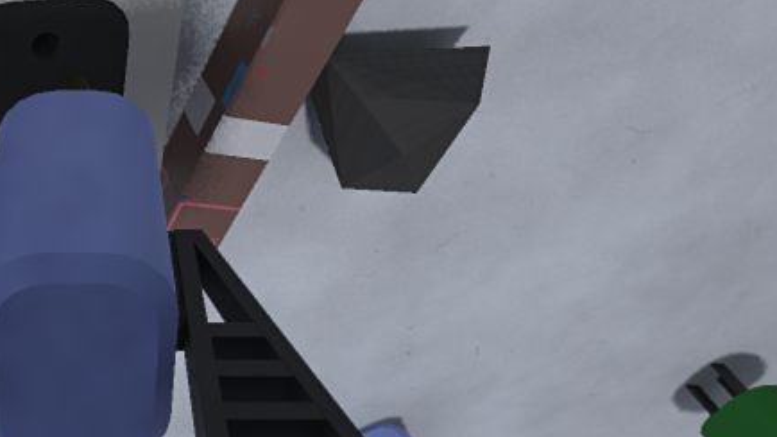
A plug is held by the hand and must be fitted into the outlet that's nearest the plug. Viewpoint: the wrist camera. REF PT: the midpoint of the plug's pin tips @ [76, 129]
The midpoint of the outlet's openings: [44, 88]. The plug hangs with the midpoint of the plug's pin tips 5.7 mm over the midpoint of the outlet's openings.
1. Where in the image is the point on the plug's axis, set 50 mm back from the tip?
[76, 321]

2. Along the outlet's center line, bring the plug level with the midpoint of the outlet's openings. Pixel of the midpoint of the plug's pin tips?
[69, 110]

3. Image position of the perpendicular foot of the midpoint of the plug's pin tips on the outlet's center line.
[50, 107]

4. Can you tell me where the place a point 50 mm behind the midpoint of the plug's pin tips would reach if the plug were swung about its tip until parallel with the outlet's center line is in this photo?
[154, 346]

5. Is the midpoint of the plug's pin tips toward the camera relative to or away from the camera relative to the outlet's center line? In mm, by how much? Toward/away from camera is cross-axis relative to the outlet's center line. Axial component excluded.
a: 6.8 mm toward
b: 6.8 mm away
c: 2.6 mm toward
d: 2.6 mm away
b

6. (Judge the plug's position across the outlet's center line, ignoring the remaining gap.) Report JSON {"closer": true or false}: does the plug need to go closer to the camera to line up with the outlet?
{"closer": true}

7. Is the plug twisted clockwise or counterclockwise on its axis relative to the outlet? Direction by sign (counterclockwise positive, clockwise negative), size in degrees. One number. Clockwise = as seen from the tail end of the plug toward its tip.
2

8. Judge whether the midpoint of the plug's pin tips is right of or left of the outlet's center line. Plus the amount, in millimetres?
Right, 3.0 mm

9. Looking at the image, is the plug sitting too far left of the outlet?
No

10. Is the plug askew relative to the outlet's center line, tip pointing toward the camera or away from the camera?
Away

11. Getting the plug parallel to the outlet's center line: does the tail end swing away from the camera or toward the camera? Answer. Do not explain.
Away
